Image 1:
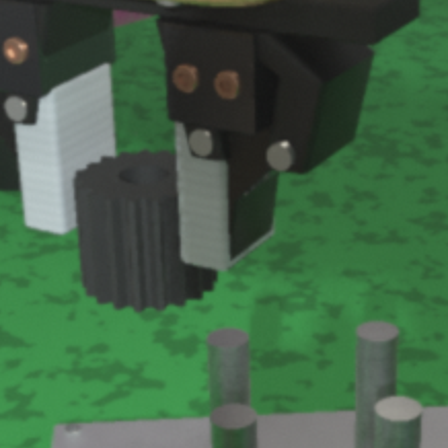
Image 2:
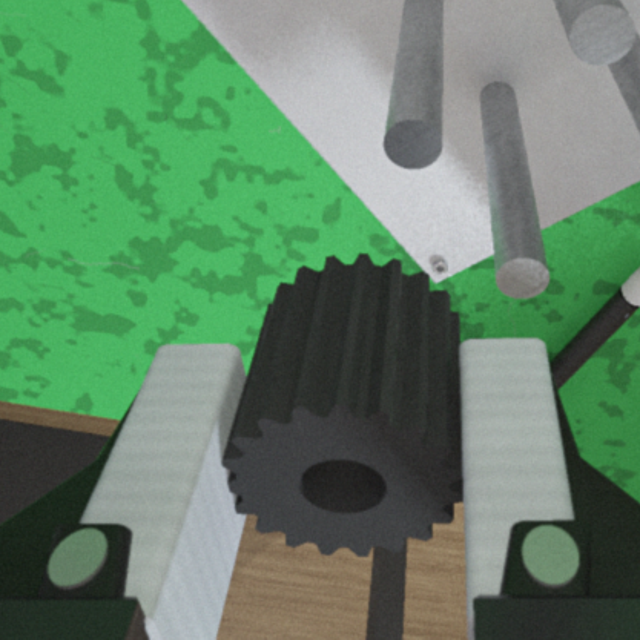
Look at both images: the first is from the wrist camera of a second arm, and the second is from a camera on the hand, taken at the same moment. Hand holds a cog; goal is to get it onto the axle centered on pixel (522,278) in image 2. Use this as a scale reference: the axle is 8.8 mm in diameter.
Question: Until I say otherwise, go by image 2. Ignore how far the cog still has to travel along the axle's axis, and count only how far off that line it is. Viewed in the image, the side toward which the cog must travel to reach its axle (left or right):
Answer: Right
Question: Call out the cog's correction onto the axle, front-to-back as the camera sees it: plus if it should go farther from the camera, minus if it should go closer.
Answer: +8.9 mm
